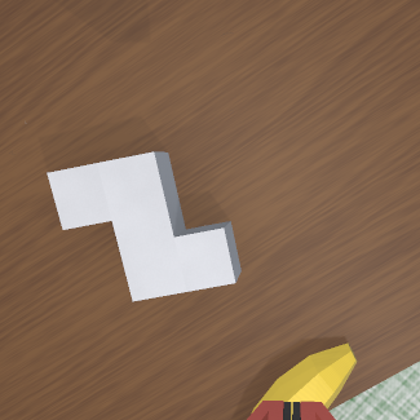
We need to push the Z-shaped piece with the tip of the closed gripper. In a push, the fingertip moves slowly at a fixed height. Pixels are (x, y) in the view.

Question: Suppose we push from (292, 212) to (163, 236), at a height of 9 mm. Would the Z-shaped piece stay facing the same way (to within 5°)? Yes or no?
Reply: No
